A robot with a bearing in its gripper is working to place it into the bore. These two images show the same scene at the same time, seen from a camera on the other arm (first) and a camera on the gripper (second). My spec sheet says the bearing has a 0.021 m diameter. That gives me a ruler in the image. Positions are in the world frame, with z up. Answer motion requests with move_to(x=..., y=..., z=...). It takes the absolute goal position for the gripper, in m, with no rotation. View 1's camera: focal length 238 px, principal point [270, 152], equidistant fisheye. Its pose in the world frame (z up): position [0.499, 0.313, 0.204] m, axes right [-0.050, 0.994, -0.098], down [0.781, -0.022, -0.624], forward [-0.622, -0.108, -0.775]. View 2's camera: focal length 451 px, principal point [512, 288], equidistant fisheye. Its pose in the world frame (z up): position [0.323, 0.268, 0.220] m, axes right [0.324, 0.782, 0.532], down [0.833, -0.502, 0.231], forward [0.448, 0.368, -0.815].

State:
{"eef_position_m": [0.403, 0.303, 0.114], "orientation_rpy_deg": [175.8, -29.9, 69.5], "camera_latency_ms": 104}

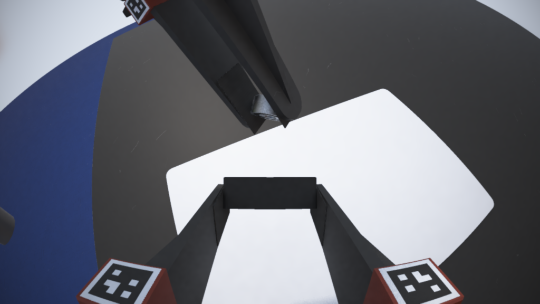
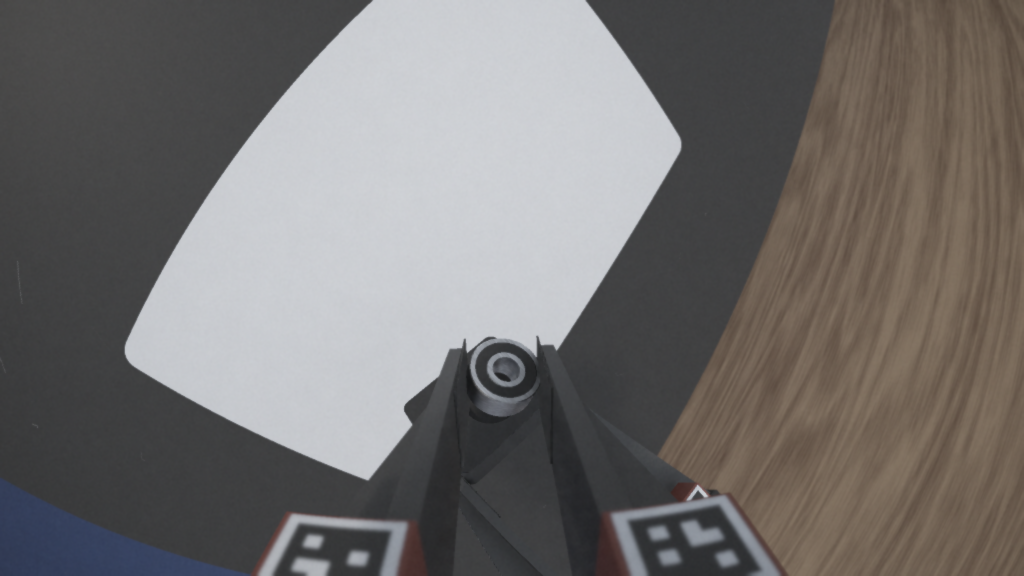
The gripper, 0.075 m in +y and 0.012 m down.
move_to(x=0.403, y=0.378, z=0.102)
